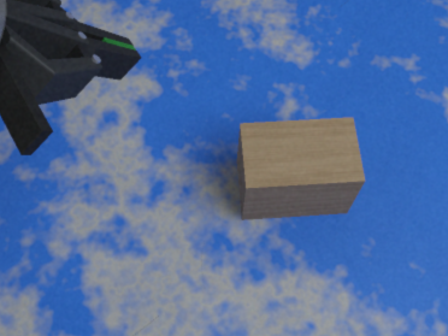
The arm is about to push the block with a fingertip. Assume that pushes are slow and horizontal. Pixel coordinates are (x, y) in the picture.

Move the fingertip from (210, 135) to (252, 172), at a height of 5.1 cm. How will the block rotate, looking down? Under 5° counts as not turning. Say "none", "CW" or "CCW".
CCW
